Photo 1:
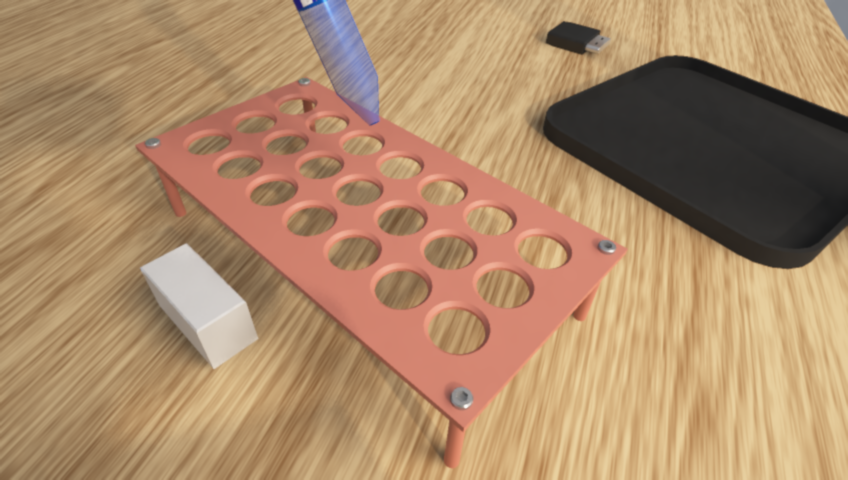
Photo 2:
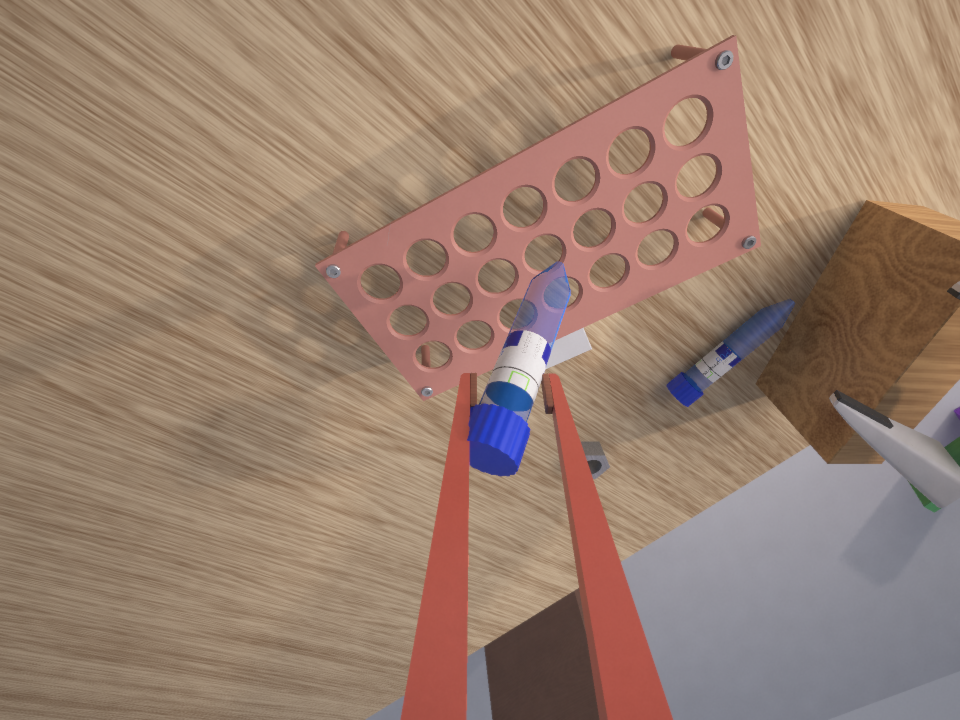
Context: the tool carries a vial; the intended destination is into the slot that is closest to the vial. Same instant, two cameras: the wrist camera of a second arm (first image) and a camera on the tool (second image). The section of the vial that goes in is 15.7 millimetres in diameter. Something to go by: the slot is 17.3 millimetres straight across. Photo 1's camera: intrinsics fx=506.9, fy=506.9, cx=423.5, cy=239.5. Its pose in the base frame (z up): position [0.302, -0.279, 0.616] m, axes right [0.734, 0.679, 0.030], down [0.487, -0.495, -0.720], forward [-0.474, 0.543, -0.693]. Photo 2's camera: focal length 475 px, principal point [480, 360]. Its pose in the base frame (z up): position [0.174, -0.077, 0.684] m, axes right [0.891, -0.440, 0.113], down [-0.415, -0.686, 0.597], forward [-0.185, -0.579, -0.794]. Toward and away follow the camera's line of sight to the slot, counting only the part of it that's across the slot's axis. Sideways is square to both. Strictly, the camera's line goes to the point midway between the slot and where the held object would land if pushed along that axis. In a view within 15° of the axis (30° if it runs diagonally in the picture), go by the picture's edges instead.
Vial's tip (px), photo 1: [374, 123]
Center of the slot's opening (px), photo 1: [358, 189]
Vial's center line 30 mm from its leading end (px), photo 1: [337, 40]
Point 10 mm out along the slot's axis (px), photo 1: [356, 168]
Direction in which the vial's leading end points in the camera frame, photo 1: [0.38, 0.84, 0.38]
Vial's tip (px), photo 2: [559, 265]
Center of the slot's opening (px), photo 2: [544, 254]
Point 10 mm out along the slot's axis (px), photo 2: [549, 264]
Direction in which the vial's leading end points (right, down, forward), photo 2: [0.34, -0.76, 0.56]
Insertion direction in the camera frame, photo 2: [-0.11, -0.60, 0.79]
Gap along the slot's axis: 27.1 mm
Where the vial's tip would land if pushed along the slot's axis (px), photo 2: [543, 237]
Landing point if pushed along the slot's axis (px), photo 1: [376, 183]
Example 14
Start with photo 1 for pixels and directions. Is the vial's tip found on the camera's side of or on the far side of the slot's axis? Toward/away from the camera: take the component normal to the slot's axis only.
Far side
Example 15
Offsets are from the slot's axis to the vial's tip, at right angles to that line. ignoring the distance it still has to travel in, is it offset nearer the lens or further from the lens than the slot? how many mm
further from the lens, 2.9 mm
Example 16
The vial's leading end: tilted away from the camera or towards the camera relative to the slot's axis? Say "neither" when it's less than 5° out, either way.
Towards
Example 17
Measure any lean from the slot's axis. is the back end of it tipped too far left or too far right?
left
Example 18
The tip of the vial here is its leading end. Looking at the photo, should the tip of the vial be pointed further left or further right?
It should be pointed further left.
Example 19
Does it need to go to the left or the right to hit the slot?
left
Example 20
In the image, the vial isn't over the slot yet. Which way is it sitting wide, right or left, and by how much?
Right, 7.5 mm
